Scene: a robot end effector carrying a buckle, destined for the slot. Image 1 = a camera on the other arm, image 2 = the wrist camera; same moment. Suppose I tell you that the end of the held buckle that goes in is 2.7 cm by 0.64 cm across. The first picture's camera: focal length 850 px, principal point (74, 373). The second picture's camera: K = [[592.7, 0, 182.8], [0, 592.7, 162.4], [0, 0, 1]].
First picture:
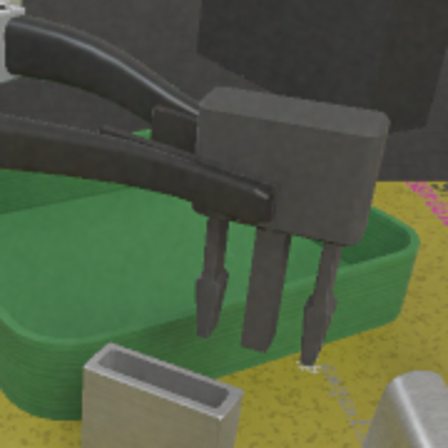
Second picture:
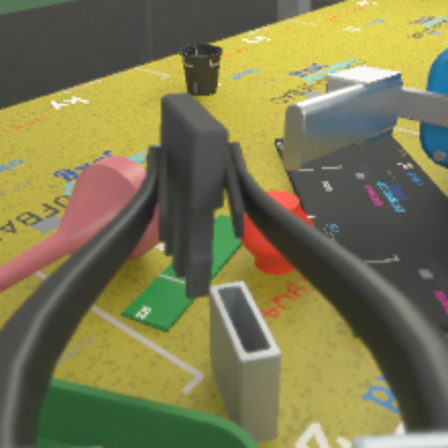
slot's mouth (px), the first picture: (162, 377)
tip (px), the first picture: (257, 342)
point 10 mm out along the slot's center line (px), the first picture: (166, 336)
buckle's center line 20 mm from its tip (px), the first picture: (270, 258)
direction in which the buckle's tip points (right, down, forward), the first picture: [0.02, 0.77, 0.63]
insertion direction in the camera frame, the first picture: [-0.02, 0.81, 0.58]
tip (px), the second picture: (185, 272)
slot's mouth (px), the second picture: (242, 316)
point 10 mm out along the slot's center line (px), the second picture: (242, 287)
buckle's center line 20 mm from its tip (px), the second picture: (188, 211)
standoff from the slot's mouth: 7.0 mm
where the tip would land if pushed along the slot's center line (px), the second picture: (186, 292)
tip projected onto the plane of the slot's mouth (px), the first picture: (252, 370)

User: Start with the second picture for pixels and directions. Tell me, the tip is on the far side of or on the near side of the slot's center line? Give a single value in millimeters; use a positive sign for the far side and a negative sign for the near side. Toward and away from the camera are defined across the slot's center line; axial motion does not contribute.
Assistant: +11.0

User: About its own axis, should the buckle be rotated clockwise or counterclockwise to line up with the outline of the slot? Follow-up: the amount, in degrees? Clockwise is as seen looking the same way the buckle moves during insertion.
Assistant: 5 deg clockwise

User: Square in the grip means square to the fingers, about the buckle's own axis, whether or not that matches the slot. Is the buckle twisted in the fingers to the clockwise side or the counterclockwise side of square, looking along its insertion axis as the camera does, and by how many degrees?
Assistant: the counterclockwise side, 16 degrees

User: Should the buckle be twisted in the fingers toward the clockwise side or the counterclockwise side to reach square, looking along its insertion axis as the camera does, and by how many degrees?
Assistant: the clockwise side, 16 degrees

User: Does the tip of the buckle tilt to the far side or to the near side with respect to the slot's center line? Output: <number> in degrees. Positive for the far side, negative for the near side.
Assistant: -1

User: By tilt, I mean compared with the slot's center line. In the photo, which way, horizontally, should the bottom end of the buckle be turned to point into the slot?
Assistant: Right

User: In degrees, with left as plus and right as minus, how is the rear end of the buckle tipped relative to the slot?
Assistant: -4°

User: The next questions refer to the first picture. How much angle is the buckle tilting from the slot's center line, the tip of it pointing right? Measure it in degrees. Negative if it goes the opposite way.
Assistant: +1
